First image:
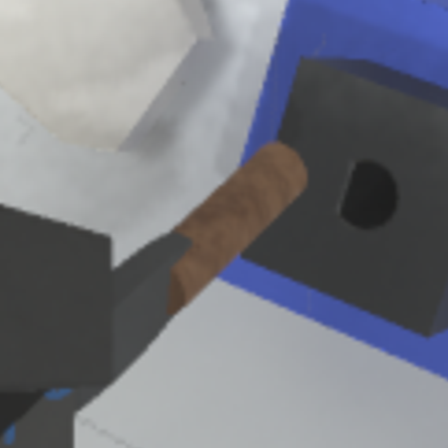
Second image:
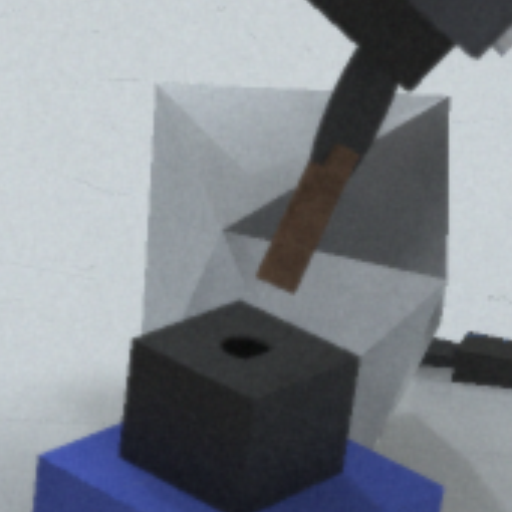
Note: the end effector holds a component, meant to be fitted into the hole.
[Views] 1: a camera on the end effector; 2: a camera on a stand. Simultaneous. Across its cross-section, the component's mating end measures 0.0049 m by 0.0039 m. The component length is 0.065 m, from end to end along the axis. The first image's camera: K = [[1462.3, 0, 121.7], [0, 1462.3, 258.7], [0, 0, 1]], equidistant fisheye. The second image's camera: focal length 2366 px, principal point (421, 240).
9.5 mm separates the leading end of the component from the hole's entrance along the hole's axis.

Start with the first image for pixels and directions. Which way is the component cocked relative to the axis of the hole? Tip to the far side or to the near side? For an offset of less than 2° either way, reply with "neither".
Near side
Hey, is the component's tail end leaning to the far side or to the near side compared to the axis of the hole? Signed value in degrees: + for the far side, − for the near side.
14
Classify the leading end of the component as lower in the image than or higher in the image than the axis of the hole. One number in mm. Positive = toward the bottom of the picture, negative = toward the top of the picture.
-3.2
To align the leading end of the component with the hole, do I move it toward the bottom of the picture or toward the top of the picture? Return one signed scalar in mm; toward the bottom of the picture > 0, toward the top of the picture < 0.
3.2
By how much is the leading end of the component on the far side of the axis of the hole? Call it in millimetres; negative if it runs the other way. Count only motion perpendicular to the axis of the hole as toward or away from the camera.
2.7
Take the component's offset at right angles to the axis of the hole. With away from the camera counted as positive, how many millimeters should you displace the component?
-2.7 mm
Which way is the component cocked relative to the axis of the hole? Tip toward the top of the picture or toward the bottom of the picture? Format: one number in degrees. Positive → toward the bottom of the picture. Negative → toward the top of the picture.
-24
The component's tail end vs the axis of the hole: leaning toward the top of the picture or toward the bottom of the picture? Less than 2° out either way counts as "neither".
Down
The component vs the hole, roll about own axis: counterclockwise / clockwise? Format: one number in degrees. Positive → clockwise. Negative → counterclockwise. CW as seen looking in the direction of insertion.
4
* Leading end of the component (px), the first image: (280, 168)
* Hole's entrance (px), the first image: (364, 195)
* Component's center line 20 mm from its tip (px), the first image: (132, 309)
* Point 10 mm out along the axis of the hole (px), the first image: (316, 204)
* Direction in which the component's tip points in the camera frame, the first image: [0.59, -0.53, 0.61]
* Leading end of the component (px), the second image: (275, 286)
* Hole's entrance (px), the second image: (247, 347)
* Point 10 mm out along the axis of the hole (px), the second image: (258, 266)
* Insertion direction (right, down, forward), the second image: [-0.15, 0.91, 0.38]
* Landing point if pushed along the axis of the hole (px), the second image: (264, 363)
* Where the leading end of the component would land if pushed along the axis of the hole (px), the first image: (328, 162)
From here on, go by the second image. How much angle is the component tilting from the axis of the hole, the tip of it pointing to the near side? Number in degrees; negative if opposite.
23
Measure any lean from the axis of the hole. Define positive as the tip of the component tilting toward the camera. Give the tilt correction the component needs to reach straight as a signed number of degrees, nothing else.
-23
